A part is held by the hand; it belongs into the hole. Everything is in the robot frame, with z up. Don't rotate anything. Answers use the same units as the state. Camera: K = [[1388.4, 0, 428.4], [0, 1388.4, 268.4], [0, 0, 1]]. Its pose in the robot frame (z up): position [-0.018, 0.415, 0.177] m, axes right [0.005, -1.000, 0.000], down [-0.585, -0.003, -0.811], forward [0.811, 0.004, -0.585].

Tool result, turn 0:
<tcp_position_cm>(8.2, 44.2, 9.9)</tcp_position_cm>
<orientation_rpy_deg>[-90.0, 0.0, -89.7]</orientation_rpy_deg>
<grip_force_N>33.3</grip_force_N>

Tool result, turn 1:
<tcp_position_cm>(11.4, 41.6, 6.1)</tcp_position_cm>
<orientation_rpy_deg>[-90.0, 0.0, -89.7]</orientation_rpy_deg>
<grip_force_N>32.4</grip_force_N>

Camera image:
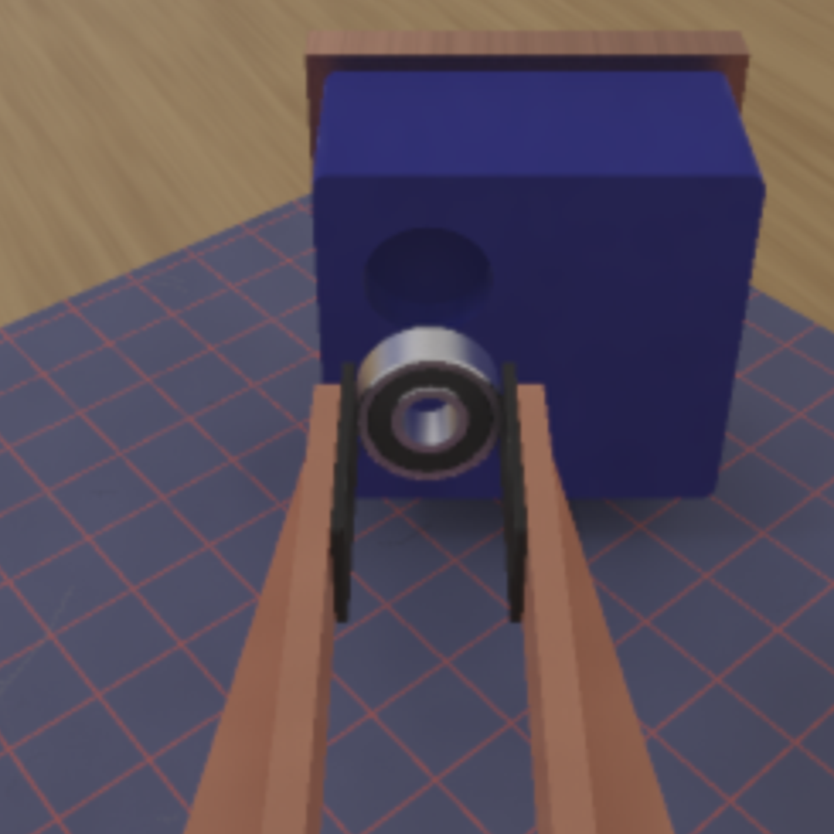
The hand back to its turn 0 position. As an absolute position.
(8.2, 44.2, 9.9)
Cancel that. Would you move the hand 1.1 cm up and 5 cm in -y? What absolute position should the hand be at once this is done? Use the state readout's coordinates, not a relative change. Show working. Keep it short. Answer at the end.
Now at (11.4, 41.6, 6.1)
Move by (0.0, -5.0, 1.1)
x: 11.4 + 0.0 = 11.4
y: 41.6 - 5.0 = 36.6
z: 6.1 + 1.1 = 7.2
Answer: (11.4, 36.6, 7.2)
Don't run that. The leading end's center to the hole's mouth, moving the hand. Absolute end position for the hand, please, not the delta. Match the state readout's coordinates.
(14.4, 41.6, 5.6)
